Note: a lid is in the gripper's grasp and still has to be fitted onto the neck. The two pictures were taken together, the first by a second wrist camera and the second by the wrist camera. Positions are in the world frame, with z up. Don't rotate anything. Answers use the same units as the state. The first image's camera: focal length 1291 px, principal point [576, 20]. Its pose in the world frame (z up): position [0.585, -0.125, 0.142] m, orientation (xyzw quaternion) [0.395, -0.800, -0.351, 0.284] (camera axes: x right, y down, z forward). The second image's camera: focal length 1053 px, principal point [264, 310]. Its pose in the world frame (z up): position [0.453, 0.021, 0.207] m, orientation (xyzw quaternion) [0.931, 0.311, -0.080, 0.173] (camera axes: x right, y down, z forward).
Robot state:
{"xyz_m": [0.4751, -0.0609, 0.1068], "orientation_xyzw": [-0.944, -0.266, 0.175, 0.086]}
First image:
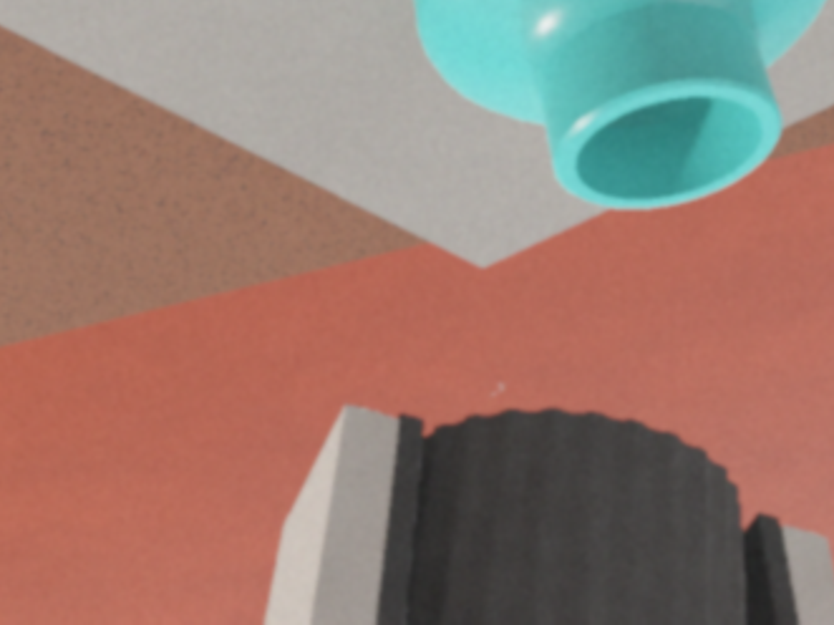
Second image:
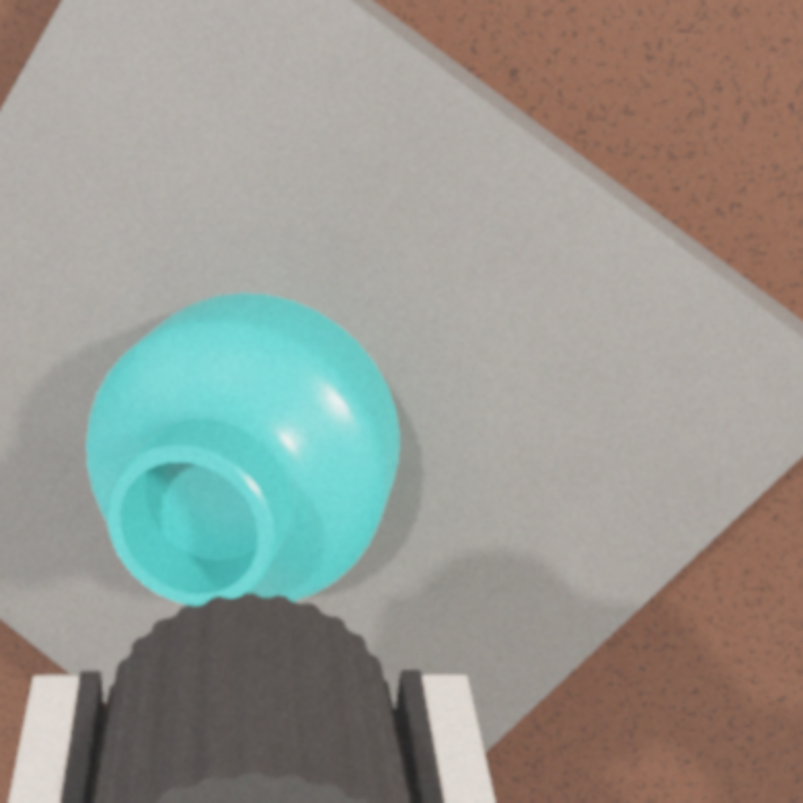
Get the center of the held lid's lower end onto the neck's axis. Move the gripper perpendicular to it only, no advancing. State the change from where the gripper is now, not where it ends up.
[-0.0179, -0.0123, 0.0000]
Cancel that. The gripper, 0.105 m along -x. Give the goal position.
[0.3701, -0.0609, 0.1068]
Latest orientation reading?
[-0.944, -0.266, 0.175, 0.086]
